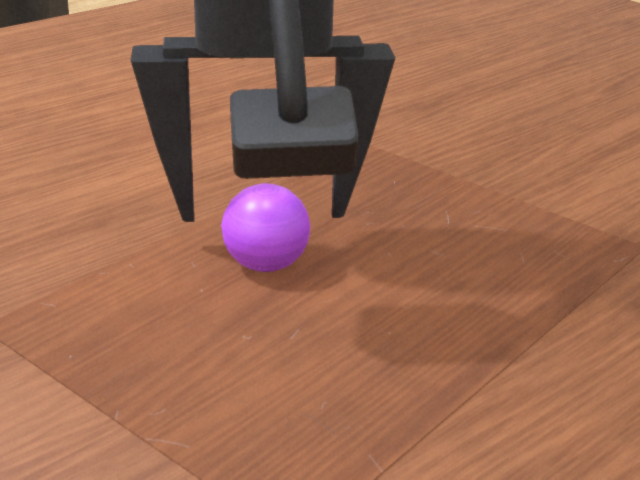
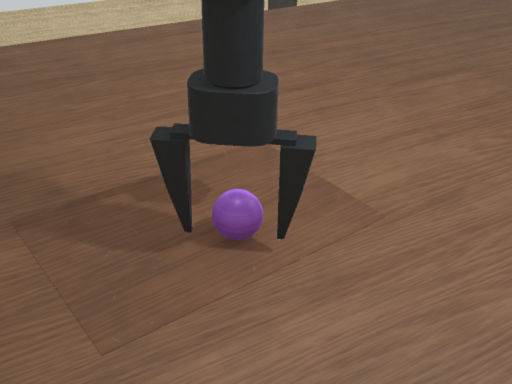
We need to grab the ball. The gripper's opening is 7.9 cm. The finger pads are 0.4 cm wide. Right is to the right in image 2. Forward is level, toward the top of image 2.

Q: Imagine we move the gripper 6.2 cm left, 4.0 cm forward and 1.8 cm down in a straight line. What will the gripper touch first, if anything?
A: The ball
